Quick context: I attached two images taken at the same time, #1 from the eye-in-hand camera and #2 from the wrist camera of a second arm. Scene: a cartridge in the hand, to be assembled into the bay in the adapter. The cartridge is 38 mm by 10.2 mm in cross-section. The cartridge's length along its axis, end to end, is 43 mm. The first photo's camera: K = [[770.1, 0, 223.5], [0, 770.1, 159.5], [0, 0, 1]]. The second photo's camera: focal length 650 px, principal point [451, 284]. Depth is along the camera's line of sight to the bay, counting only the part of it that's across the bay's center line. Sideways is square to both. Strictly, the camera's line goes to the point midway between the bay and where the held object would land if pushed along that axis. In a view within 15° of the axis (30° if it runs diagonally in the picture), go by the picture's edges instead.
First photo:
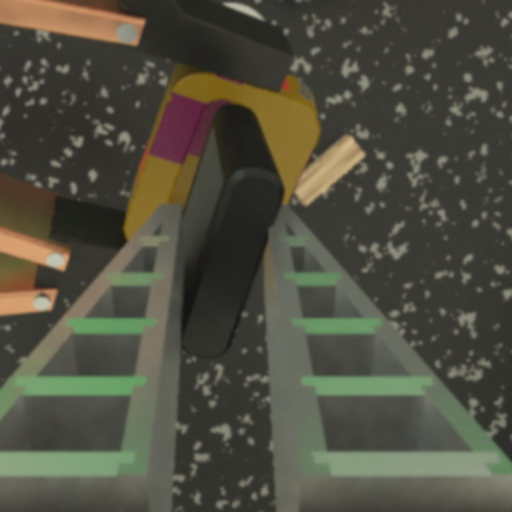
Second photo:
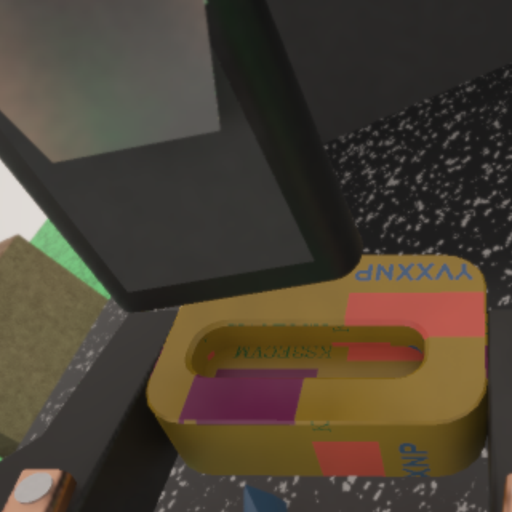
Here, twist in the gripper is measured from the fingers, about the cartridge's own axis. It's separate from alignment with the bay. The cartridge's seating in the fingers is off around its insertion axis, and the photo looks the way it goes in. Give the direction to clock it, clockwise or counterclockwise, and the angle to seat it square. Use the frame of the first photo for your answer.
counterclockwise, 17°
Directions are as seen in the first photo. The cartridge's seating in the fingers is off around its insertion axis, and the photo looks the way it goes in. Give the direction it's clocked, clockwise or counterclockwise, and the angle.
clockwise, 17°
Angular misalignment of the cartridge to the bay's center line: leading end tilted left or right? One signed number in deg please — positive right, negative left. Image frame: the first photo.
-4
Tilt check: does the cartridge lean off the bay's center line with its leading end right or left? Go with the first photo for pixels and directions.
left
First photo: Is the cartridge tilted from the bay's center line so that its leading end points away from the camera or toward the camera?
away
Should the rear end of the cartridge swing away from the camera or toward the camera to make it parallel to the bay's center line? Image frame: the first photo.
away
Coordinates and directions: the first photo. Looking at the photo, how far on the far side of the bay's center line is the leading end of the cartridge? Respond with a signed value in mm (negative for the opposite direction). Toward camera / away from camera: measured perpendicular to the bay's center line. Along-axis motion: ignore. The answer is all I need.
-6.4
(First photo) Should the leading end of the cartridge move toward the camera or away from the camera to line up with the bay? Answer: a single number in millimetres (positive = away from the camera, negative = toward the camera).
6.4
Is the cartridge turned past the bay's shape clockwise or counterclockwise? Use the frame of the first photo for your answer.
counterclockwise
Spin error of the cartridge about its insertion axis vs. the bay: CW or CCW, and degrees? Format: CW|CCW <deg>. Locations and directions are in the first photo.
CCW 2
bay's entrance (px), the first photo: [205, 170]
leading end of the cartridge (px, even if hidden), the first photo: [215, 181]
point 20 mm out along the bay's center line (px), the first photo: [203, 214]
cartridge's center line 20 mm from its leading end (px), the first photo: [221, 217]
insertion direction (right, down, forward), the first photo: [0.00, -0.48, 0.88]
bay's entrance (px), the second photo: [307, 347]
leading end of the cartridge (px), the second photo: [242, 277]
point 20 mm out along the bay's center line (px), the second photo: [281, 259]
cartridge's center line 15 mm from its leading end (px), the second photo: [195, 197]
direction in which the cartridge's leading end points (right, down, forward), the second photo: [0.21, 0.70, 0.68]
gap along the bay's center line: 16.2 mm
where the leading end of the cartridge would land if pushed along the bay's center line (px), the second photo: [267, 346]
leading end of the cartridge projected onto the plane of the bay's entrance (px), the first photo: [215, 147]
